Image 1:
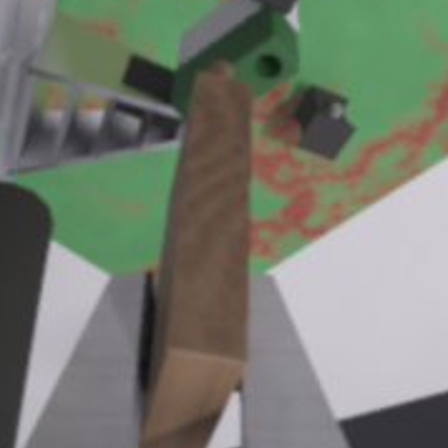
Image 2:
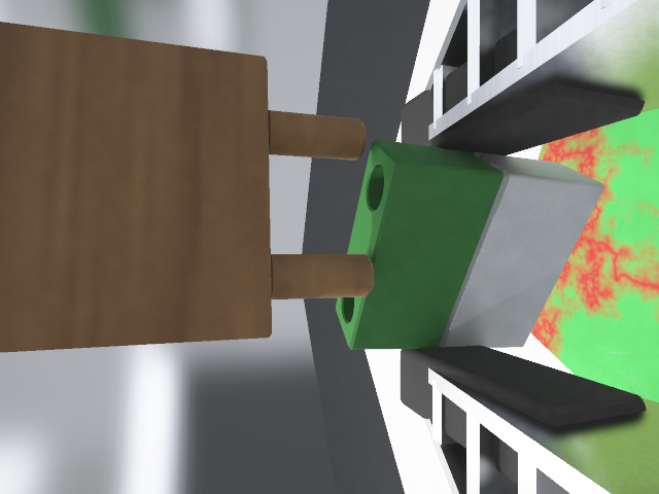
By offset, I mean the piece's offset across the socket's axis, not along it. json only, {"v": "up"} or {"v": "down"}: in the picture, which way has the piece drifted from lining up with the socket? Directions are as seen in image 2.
{"v": "up"}
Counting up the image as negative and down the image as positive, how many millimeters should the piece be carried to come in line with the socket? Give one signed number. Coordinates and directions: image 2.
+6.1 mm
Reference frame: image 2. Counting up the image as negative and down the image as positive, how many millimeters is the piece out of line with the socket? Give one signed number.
-6.1 mm
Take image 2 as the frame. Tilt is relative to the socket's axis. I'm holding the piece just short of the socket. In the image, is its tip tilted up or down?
Up
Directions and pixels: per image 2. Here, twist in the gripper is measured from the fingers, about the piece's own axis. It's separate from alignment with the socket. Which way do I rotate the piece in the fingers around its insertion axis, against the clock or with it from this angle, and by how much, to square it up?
Against the clock, 12.4°
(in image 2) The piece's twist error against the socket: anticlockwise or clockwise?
The twist error is anticlockwise.
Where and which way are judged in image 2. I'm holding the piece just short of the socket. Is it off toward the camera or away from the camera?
It's off toward the camera.
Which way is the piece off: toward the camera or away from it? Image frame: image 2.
Toward the camera, 2.7 mm.
